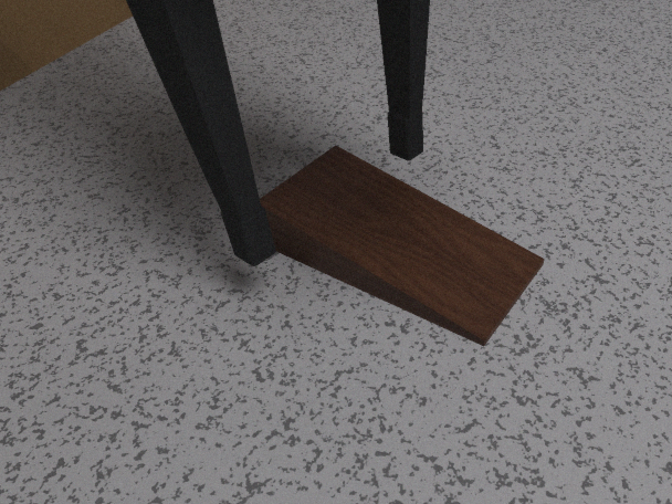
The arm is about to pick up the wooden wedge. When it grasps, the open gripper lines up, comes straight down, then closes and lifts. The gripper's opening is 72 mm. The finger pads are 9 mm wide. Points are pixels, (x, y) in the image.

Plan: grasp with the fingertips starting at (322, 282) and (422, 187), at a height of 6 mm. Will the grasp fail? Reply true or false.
false
